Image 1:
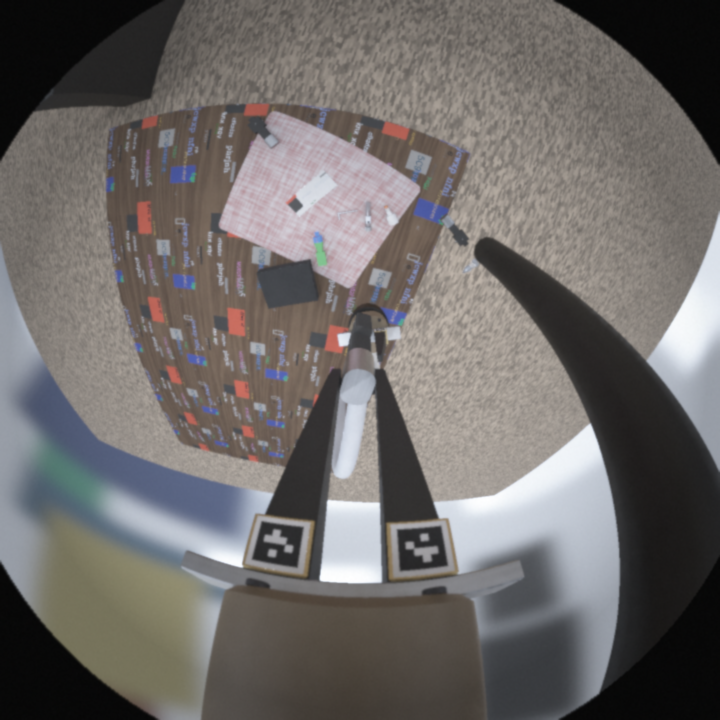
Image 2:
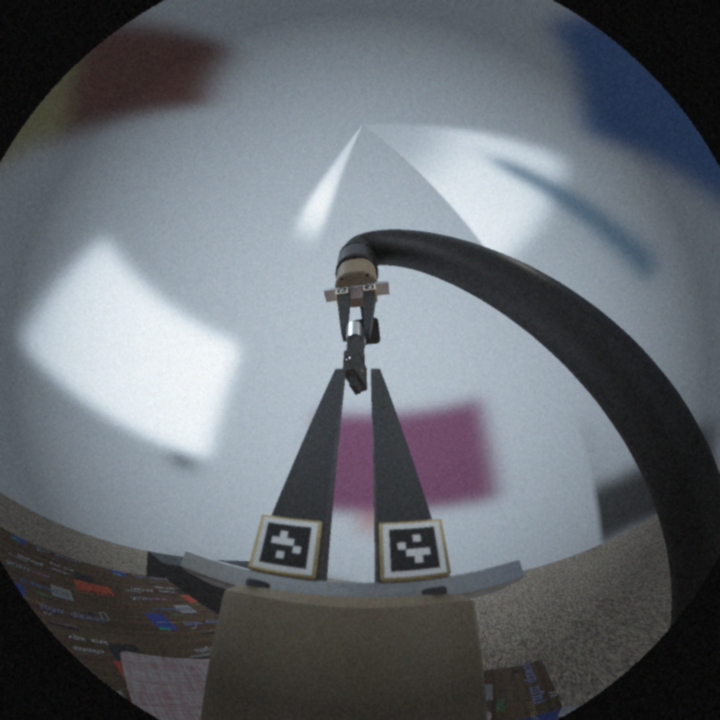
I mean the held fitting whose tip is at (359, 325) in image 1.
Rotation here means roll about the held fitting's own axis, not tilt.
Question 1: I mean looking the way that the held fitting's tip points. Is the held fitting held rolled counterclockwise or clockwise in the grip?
Clockwise
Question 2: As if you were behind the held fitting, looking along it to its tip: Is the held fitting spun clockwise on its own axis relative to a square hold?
Yes
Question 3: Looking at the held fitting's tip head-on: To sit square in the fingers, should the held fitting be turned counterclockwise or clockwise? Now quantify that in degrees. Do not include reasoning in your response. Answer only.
Clockwise, 16°
